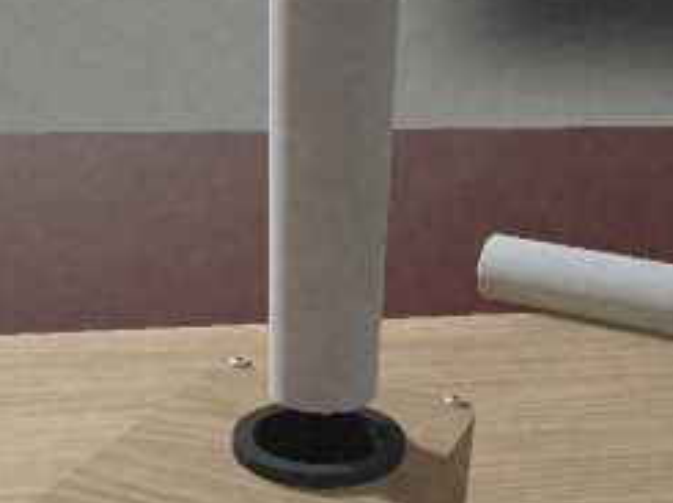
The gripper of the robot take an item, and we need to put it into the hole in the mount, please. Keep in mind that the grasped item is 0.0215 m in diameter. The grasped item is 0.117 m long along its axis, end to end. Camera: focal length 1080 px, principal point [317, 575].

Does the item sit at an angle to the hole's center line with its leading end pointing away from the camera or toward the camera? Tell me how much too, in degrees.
toward, 1°
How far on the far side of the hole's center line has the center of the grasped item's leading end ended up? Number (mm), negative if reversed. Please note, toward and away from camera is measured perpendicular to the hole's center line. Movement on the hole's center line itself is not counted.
4.0
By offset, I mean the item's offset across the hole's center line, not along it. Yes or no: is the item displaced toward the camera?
No
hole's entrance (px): [319, 434]
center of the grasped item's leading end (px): [323, 391]
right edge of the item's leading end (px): [377, 392]
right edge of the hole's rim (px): [386, 436]
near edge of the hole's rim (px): [318, 464]
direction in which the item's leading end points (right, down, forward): [-0.02, 0.85, 0.53]
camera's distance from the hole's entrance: 21.6 cm
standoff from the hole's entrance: 7.4 mm
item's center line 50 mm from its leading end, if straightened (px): [331, 121]
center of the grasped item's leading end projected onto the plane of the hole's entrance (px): [322, 425]
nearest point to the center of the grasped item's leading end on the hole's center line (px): [320, 399]
